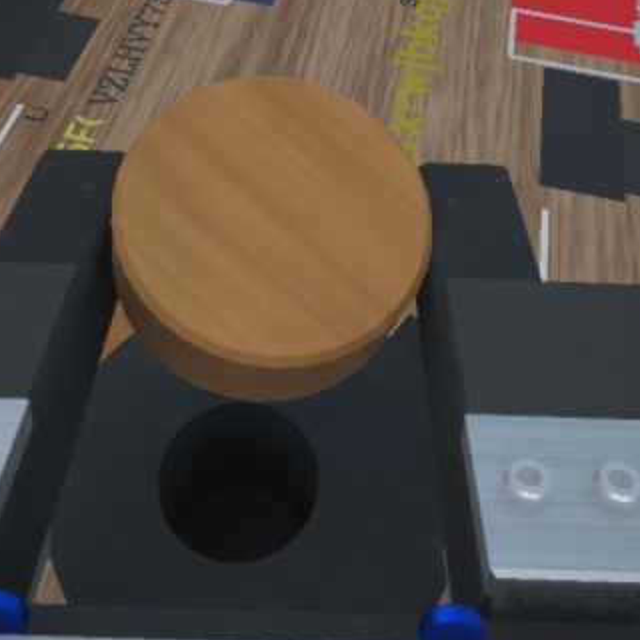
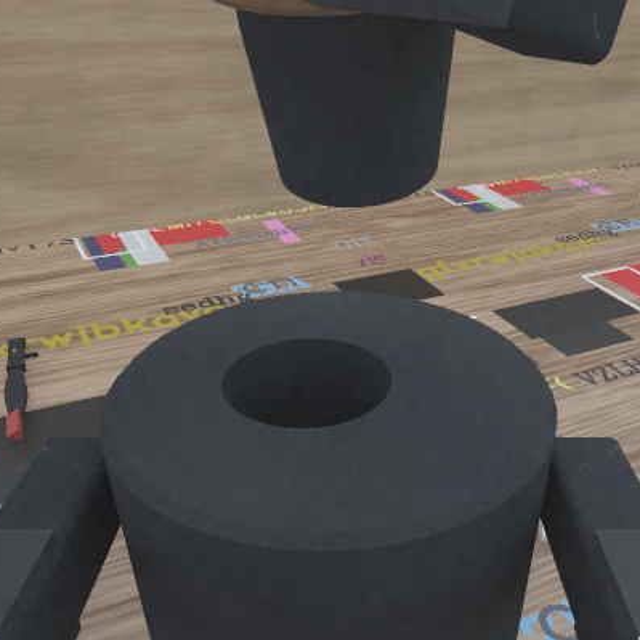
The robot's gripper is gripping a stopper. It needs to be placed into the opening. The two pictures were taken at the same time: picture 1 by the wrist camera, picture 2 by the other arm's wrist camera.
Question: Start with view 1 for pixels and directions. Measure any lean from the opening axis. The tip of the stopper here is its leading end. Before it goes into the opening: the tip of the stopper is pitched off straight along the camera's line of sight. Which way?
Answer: Away from the lens

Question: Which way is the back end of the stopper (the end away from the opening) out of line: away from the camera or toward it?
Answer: Toward it

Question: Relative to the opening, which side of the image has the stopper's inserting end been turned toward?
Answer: Left

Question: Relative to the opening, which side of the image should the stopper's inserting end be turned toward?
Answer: Right

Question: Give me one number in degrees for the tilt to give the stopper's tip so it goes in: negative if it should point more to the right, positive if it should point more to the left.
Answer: -6.1°

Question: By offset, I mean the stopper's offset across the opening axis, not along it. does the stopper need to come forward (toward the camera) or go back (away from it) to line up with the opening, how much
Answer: forward, 11.4 mm

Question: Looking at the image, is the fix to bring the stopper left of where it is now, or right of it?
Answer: The fix is to bring it left.

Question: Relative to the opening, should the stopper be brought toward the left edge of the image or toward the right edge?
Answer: It should be brought toward the left edge.

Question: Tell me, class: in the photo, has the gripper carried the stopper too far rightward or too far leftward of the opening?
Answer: It has carried it too far rightward.
